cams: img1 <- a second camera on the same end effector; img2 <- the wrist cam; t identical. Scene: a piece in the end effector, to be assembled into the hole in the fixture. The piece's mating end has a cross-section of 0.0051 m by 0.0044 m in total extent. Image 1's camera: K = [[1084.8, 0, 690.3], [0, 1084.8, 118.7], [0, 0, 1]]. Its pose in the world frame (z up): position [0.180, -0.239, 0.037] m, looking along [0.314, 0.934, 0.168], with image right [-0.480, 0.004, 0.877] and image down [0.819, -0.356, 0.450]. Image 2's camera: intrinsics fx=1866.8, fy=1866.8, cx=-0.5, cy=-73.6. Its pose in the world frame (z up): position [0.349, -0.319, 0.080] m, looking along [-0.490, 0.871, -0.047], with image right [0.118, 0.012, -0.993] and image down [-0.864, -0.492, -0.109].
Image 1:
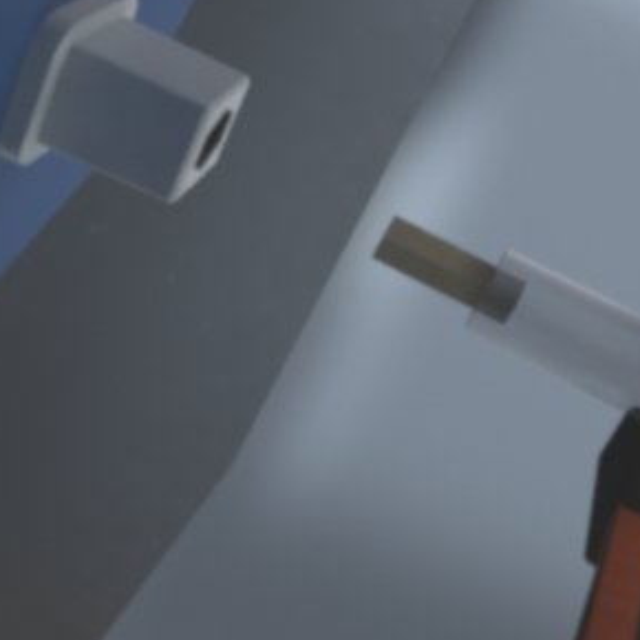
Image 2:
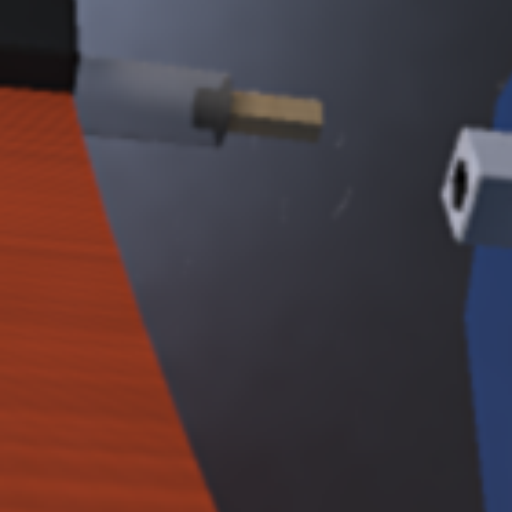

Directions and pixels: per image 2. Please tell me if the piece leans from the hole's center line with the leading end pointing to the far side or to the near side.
far side

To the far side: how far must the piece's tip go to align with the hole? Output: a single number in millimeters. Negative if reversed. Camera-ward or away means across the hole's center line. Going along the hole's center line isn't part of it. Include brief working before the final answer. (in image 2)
Image 2: leading end at (317, 121), hole at (459, 185)
Image 1: leading end at (383, 235), hole at (213, 139)
Let g be the gap along the axis, d the offset away from image 2's camera, and s the offset downward in image 2
s ≈ -5.3 mm
In image 2 it looks 15.7 mm out along the axis: 0.96 g + 0.3 d = 15.7
In image 1 it looks 1.3 mm across the axis (down is positive): -0.91 d - 0.42 s = 1.3
Solving: g = 16.0 mm, d = 1.0 mm
Answer: -1.0

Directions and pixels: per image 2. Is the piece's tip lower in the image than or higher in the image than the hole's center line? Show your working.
Leading end at (317, 121), hole at (459, 185)
Gap along the axis ≈ 16.1 mm
Pushed straight in, it lands at (460, 136)
Its miss has a component of 48.5 px toward the top of the picture
Scale that way ≈ 9.1 px/mm
Offset = 48.5 / 9.1 = 5.3 mm
Answer: higher
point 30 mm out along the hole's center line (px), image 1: (531, 288)
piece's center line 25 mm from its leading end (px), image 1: (620, 357)
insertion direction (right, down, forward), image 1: [-0.88, -0.45, -0.17]
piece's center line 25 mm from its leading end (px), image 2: (94, 95)
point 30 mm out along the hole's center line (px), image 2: (190, 157)
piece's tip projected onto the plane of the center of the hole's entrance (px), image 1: (216, 158)
